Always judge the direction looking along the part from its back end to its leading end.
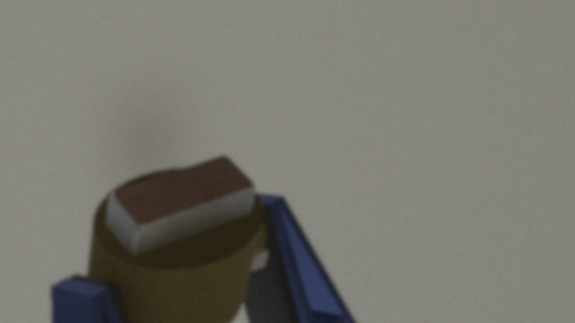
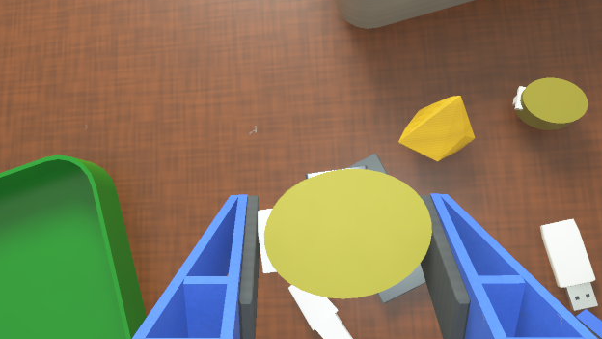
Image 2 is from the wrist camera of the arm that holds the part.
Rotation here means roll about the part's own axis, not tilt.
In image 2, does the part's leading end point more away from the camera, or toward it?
away

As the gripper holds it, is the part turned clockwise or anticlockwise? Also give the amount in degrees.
anticlockwise, 8°

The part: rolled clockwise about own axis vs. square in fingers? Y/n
no
